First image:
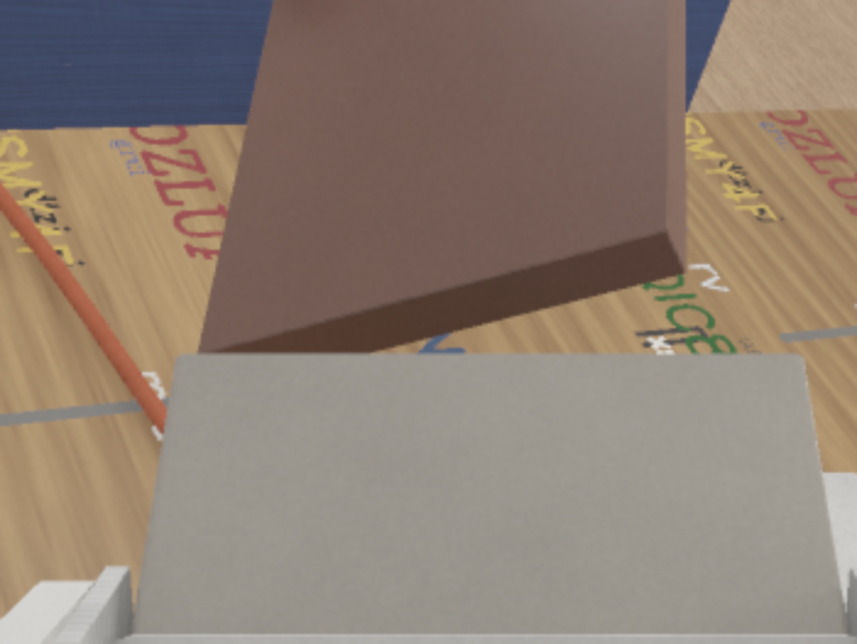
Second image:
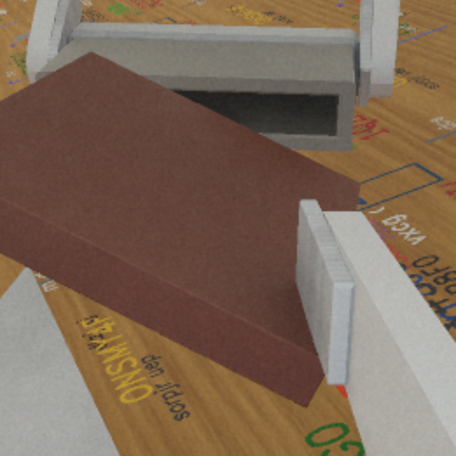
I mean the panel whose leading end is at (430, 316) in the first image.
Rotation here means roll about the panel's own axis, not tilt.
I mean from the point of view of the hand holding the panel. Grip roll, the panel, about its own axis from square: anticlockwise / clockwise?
clockwise

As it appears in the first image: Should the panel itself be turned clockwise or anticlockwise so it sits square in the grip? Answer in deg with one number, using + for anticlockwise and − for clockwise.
-24

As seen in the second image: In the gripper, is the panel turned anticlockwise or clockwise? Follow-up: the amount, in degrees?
clockwise, 24°

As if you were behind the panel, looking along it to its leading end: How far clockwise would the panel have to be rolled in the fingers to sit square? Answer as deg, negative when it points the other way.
-24
